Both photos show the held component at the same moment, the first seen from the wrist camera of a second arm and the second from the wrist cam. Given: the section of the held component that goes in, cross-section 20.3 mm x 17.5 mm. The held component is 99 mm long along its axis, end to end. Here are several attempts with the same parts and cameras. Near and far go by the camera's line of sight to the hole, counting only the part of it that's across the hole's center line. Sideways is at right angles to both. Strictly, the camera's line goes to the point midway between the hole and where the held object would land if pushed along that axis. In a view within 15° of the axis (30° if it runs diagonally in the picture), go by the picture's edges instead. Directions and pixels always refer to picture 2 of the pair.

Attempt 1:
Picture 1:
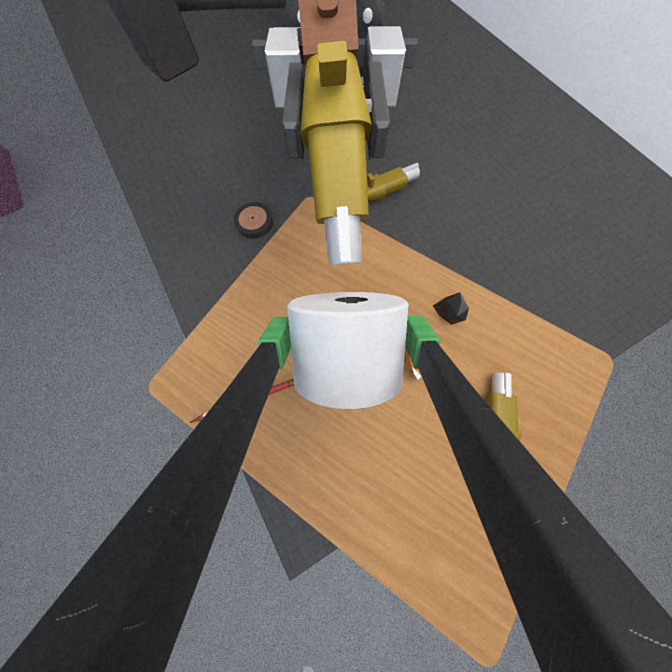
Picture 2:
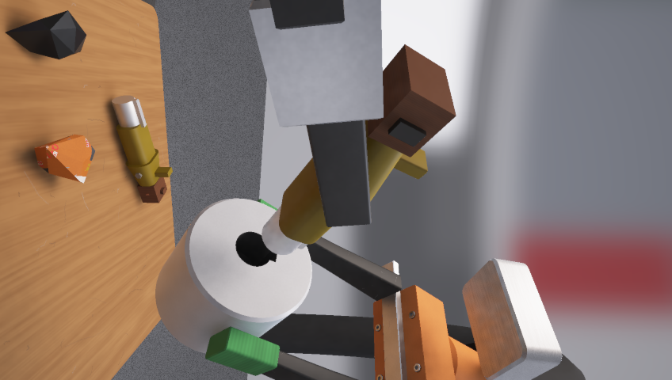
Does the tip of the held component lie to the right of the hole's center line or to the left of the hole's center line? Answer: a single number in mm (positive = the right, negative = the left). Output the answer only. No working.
5.0
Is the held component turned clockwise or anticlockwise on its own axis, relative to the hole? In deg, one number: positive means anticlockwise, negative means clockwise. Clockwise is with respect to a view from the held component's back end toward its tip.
2.5
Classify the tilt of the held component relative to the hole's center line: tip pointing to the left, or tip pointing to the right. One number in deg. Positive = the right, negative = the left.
0.5
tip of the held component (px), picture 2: (279, 237)
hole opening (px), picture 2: (254, 248)
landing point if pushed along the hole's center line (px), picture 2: (260, 257)
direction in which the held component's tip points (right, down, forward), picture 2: [-0.52, 0.53, 0.67]

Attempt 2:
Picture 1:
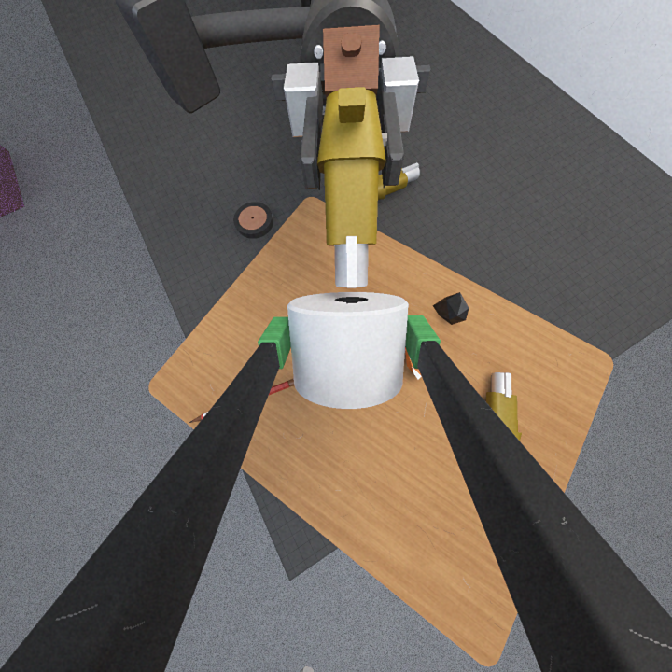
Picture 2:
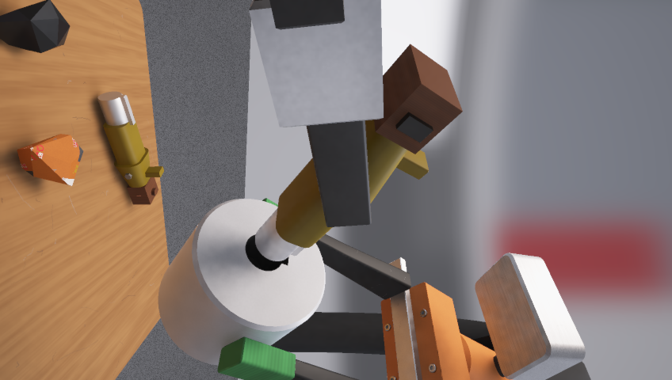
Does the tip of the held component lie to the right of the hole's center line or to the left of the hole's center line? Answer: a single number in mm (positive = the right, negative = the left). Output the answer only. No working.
0.0
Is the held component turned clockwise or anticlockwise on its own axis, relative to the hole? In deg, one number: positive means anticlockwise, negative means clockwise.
0.0
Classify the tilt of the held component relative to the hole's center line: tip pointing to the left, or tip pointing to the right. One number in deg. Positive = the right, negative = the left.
0.0
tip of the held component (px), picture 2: (272, 243)
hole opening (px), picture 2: (264, 252)
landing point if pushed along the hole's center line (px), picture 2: (264, 252)
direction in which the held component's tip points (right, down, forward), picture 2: [-0.57, 0.56, 0.60]

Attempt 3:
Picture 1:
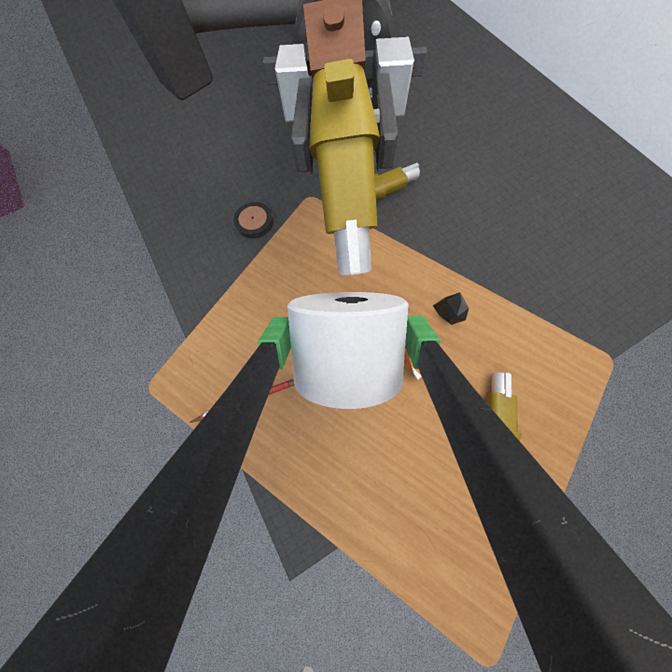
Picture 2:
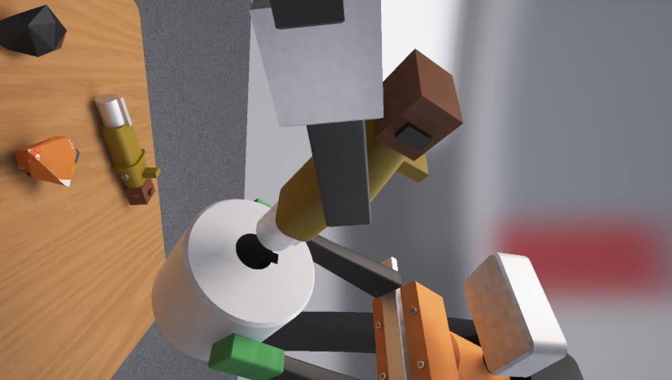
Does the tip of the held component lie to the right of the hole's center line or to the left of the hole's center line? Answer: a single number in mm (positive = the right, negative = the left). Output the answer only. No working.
0.7
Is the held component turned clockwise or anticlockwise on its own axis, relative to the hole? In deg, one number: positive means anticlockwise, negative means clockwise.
0.0
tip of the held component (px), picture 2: (273, 233)
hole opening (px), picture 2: (254, 251)
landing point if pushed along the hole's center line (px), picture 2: (258, 249)
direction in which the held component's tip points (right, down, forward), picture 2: [-0.57, 0.49, 0.66]

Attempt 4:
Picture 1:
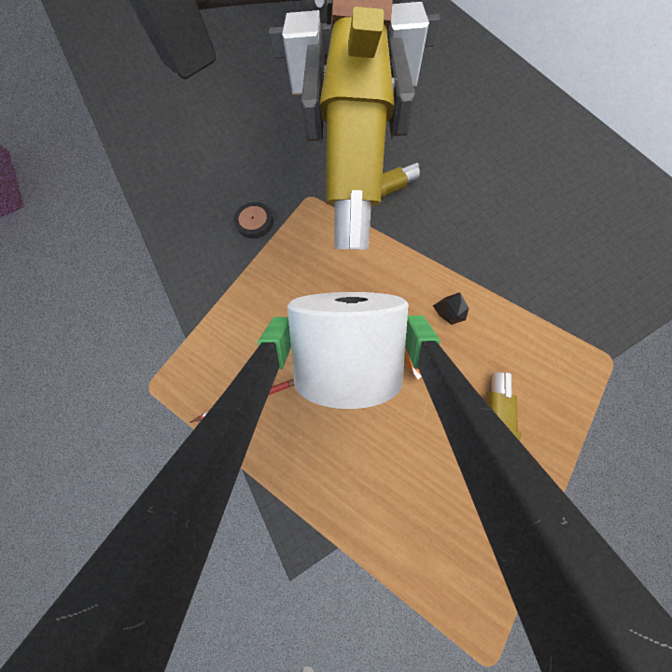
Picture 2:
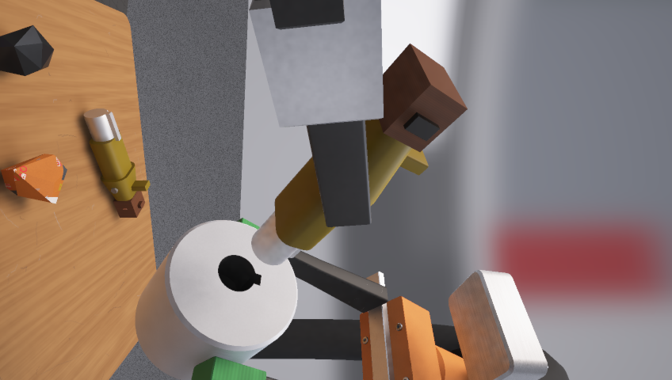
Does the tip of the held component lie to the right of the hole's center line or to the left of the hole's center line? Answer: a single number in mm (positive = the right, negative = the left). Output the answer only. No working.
2.5
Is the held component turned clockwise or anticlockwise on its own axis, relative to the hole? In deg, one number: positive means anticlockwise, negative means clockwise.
6.9
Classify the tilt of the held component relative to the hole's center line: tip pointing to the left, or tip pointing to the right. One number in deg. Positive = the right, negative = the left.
-0.1
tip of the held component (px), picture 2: (268, 248)
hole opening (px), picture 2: (237, 272)
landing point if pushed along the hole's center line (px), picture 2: (242, 274)
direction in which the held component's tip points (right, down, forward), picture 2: [-0.59, 0.59, 0.55]

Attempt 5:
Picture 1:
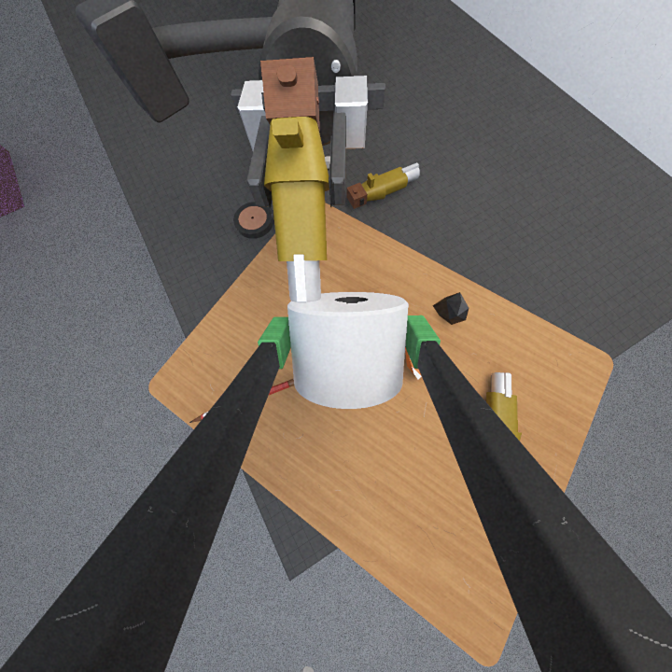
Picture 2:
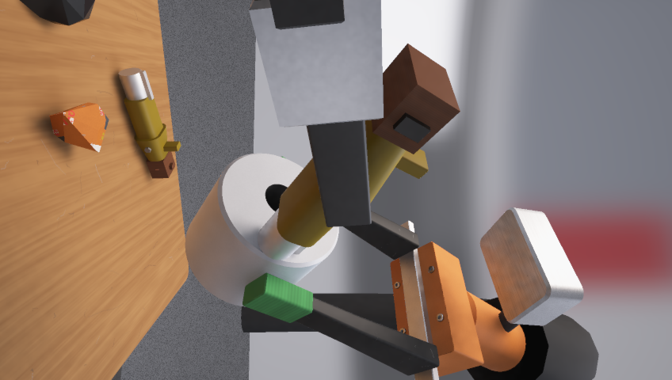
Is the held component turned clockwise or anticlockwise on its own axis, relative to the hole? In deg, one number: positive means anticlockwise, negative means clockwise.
-0.4
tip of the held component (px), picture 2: (275, 242)
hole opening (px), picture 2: (282, 199)
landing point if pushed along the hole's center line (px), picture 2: (274, 243)
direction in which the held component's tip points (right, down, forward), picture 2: [-0.55, 0.56, 0.62]
